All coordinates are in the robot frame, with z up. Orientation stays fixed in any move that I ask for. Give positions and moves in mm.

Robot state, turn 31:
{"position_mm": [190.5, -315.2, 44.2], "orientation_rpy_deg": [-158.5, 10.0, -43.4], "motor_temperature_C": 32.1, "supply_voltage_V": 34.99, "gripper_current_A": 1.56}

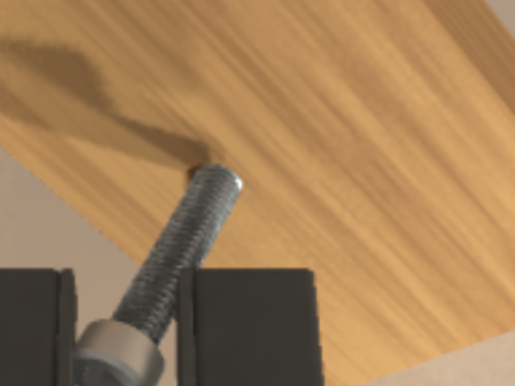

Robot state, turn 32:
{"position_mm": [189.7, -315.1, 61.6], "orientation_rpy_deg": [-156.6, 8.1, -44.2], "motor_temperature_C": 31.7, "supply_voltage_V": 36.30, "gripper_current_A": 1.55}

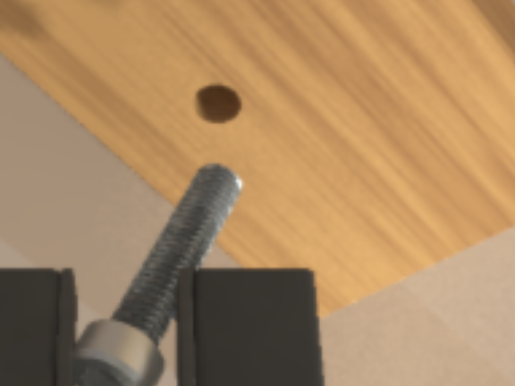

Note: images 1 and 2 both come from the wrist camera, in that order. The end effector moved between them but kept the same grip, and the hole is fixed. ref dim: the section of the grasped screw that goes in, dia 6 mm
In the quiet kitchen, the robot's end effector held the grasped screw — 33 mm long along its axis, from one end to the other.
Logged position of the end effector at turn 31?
[190.5, -315.2, 44.2]
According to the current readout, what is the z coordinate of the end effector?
61.6 mm
